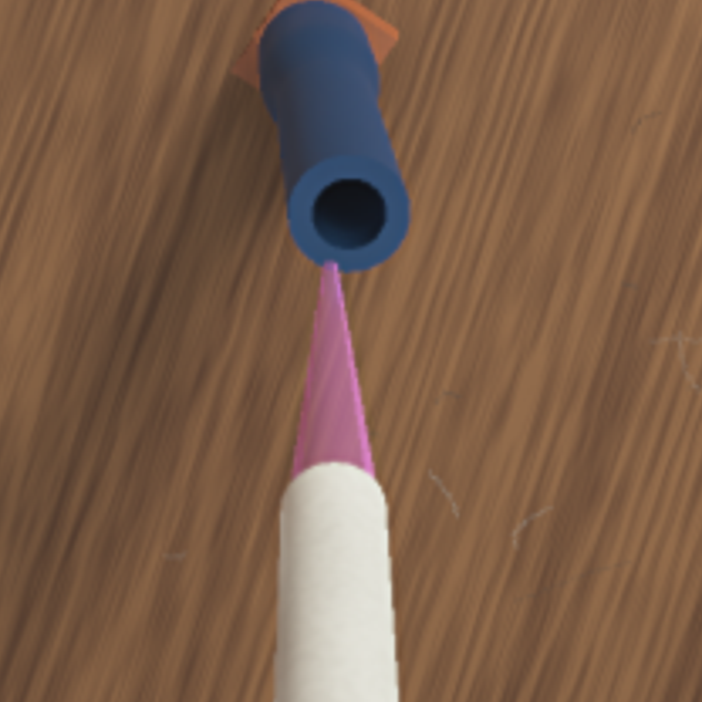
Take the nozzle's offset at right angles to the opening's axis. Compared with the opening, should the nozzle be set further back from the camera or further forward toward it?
Further forward
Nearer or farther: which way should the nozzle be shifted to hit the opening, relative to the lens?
Nearer
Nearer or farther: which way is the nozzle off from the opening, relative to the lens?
Farther
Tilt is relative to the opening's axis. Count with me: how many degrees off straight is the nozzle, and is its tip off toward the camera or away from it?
4 degrees, toward the camera.
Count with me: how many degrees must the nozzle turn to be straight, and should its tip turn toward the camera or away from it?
4 degrees, away from the camera.
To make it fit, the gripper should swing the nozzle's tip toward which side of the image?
Left
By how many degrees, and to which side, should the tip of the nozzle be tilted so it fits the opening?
4° to the left
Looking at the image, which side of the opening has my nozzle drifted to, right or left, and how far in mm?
Left, 3.1 mm
